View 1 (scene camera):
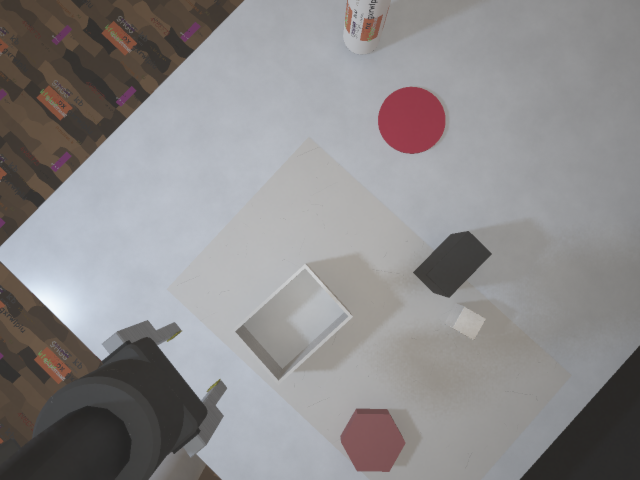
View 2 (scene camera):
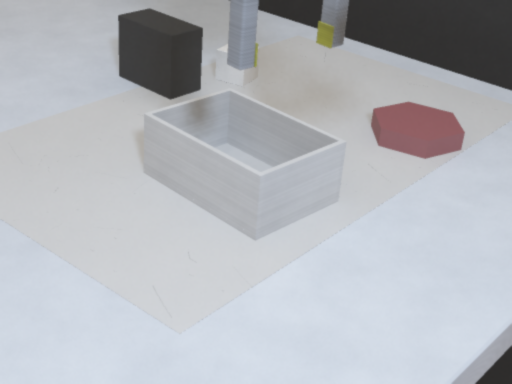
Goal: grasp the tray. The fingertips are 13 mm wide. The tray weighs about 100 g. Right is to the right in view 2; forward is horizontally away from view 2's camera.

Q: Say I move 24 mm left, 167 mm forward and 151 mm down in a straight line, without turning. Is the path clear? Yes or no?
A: No
